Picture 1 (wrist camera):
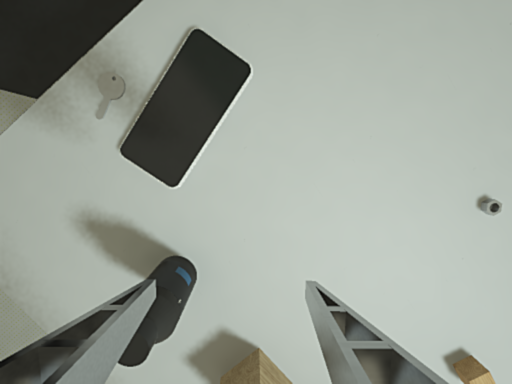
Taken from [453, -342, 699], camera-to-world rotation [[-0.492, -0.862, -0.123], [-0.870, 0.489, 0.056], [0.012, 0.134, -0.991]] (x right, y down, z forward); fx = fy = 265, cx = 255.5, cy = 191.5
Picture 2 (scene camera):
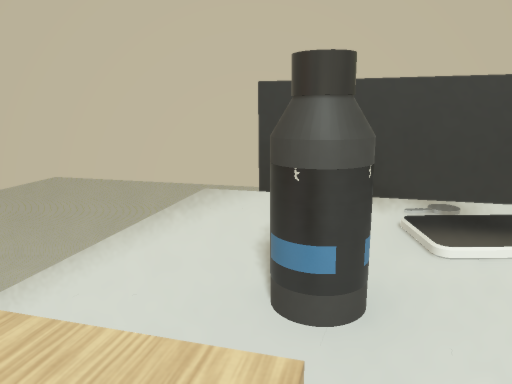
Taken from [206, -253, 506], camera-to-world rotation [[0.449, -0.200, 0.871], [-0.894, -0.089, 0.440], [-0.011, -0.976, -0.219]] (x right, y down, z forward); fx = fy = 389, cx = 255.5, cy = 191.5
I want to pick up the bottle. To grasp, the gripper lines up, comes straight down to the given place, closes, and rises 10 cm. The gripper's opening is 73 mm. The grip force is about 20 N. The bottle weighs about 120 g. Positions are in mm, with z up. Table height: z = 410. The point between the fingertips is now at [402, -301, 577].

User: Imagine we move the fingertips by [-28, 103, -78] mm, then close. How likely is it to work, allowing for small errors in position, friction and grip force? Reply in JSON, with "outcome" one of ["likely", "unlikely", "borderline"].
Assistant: {"outcome": "likely"}
